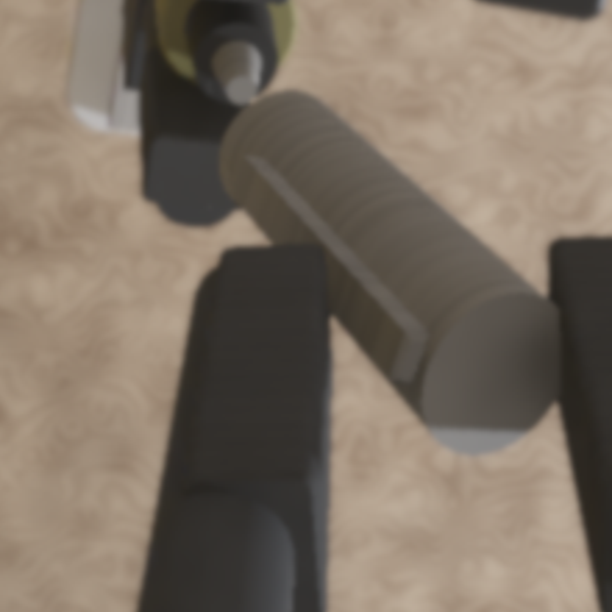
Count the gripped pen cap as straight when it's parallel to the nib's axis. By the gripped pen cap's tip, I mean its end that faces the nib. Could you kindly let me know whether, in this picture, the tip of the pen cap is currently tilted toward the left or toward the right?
The tip is tilted toward the left.
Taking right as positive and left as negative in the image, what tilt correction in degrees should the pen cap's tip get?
17°
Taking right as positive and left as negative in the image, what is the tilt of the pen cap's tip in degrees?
-17°
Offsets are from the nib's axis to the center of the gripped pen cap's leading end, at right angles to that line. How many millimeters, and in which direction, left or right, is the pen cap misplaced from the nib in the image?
2.7 mm, right
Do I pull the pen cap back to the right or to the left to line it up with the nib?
left
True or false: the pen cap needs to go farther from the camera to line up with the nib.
False
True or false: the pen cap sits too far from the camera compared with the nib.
True
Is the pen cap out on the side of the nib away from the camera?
Yes
